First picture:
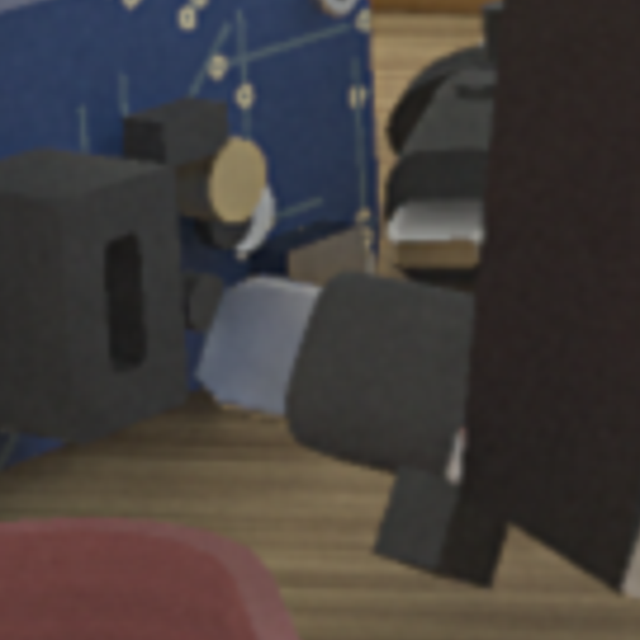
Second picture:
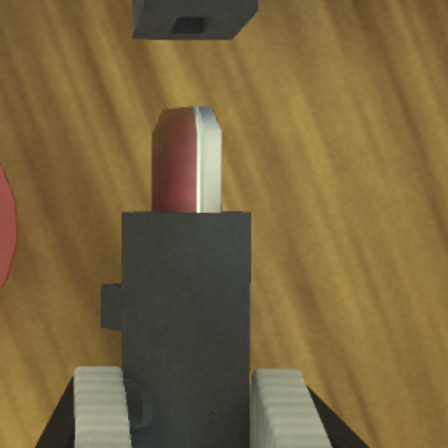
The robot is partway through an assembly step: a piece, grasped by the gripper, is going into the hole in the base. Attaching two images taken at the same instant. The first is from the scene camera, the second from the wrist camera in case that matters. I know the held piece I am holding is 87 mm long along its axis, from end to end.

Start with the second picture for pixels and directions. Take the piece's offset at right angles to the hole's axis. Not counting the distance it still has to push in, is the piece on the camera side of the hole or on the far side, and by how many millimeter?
On the far side, 1 mm.
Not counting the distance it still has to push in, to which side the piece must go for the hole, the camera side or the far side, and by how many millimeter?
To the camera side, 1 mm.
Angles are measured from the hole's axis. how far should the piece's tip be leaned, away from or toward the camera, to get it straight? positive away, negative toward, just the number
+3°
